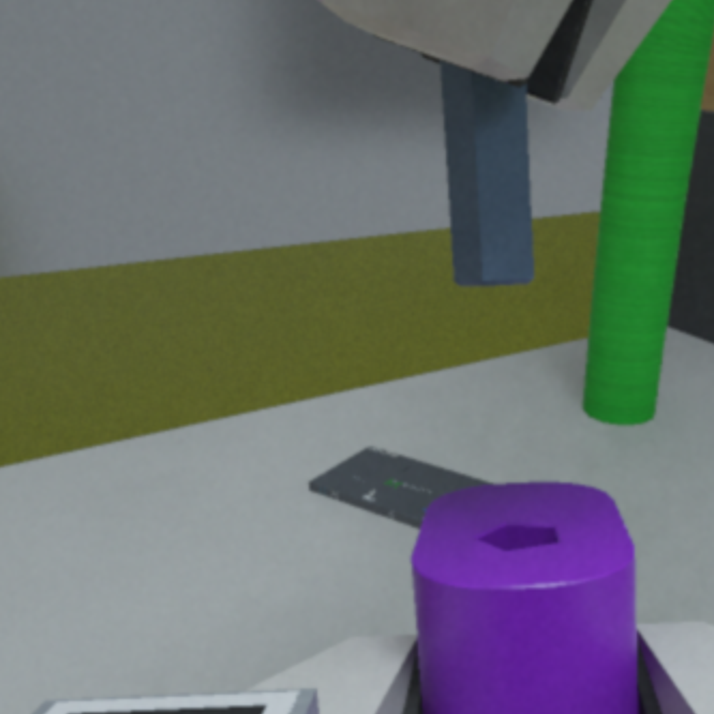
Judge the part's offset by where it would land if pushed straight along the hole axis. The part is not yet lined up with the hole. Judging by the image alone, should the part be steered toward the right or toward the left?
Toward the right
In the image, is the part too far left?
Yes
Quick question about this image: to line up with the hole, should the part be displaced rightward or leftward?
It should be displaced rightward.
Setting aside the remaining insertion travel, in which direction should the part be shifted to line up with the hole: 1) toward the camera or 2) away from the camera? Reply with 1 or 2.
2
